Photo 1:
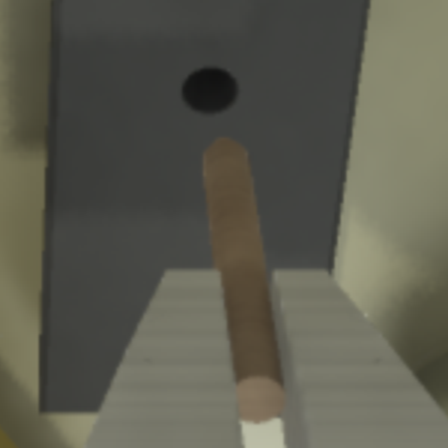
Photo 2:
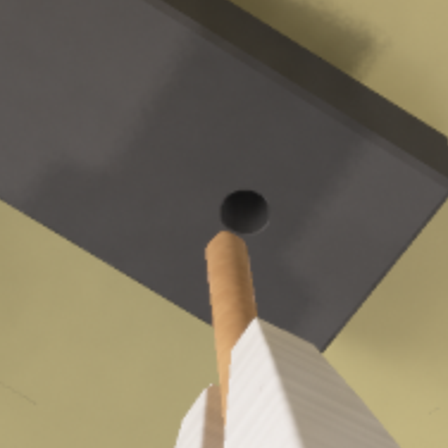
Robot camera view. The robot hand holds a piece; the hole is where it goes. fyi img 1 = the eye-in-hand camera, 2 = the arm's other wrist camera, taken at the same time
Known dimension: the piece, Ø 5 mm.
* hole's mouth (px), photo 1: x=210, y=90
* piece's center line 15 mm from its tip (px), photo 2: x=234, y=308
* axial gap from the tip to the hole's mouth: 7.3 mm
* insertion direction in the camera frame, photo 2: [0.10, -0.34, 0.93]
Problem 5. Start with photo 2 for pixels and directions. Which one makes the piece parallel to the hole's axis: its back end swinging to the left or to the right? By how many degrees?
5.9 degrees left
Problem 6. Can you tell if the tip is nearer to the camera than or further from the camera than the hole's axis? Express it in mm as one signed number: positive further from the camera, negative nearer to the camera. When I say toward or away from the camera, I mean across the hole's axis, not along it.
-0.1
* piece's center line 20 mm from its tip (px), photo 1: x=237, y=252
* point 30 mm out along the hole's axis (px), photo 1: x=232, y=272
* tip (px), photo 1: x=223, y=146
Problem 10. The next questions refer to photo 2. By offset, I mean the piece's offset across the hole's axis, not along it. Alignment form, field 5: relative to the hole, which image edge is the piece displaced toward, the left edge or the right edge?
Left edge
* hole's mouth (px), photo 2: x=245, y=212
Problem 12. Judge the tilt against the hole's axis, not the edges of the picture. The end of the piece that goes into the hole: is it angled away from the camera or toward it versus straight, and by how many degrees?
Toward the camera, 2.3°
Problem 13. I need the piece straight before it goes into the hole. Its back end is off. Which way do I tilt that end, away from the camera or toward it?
Toward the camera.
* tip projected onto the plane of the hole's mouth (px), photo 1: x=218, y=105
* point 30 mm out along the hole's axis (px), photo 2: x=239, y=341
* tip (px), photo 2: x=225, y=239
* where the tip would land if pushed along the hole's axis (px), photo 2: x=227, y=211
